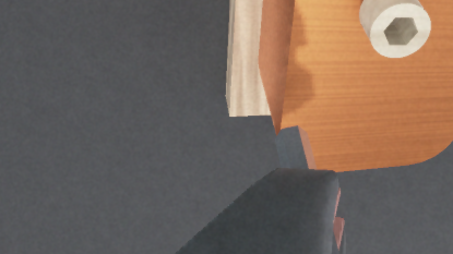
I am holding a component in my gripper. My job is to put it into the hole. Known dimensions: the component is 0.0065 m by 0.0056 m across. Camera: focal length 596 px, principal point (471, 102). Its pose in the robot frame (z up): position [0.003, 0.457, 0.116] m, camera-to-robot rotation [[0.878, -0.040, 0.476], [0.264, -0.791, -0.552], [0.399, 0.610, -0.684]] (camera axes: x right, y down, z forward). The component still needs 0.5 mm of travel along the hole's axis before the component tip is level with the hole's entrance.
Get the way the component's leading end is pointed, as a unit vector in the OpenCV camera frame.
[-0.36, -0.70, 0.62]

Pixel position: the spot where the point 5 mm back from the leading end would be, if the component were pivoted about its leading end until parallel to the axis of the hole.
(295, 150)

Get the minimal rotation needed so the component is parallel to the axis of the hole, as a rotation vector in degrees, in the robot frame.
[-7, 0, 0]

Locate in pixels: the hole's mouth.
(401, 31)

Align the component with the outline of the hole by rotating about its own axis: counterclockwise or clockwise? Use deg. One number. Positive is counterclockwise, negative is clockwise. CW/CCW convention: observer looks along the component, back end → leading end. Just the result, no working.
-13

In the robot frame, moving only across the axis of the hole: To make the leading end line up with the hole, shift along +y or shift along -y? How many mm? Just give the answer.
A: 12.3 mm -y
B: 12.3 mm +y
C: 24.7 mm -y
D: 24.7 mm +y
D

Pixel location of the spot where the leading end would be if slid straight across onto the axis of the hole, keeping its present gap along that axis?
(401, 32)

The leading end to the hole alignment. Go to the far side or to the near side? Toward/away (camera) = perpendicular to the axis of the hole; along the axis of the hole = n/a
near side

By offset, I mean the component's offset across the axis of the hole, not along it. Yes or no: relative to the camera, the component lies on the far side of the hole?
Yes

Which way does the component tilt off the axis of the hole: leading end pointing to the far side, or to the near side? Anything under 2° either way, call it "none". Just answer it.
near side

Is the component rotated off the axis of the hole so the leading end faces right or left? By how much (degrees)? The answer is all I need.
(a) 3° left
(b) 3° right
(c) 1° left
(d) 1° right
b

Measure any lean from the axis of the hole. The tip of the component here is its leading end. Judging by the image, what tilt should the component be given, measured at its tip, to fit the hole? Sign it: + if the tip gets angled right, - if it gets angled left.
-3°

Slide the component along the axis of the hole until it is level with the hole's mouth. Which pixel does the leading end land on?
(290, 133)

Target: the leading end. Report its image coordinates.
(290, 134)

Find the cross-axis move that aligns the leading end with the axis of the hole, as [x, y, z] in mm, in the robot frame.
[19.0, 24.7, 0.0]

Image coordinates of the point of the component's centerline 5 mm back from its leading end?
(295, 152)

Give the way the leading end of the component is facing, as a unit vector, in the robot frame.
[0.00, 0.12, -0.99]
